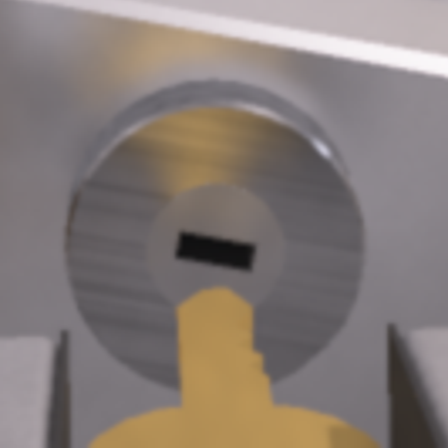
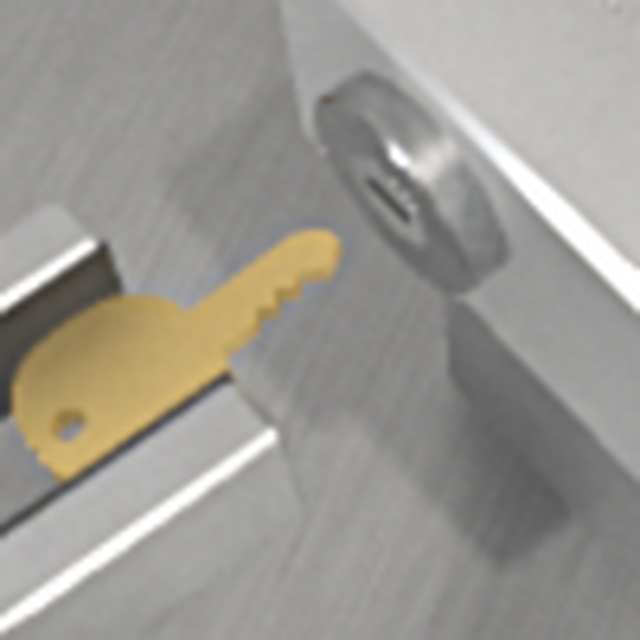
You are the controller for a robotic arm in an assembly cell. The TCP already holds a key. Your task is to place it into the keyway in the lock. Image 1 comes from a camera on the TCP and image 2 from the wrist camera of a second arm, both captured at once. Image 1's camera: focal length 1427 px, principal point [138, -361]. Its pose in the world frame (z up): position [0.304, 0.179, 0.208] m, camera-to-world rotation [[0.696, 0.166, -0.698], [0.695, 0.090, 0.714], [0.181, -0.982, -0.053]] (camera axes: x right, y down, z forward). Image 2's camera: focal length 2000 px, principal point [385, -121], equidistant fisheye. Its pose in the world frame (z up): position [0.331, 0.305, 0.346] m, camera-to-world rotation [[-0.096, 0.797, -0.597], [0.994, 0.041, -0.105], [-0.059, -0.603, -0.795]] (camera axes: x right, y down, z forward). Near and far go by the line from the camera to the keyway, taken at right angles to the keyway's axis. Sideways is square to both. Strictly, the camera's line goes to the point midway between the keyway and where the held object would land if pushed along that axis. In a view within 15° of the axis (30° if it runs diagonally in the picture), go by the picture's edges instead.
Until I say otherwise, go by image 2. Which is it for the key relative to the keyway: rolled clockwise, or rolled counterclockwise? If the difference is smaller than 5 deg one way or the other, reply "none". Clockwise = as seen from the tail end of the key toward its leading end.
Counterclockwise

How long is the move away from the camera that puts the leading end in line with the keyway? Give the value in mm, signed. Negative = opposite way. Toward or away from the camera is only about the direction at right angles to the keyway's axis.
-0.8

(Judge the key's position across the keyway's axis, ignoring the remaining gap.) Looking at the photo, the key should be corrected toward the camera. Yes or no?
Yes

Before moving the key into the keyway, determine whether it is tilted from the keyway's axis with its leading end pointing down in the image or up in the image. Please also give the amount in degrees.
0 deg
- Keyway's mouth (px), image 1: [215, 251]
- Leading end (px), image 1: [215, 301]
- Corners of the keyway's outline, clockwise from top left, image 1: [179, 230], [256, 244], [251, 272], [174, 258]
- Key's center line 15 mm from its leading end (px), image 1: [226, 401]
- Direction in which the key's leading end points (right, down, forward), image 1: [0.00, -0.05, 1.00]
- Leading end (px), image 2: [335, 240]
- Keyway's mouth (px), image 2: [388, 199]
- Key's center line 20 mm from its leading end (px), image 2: [193, 344]
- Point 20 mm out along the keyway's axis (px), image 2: [248, 304]
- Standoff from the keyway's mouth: 7.6 mm
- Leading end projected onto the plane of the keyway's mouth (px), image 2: [387, 201]
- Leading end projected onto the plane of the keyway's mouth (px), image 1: [211, 259]
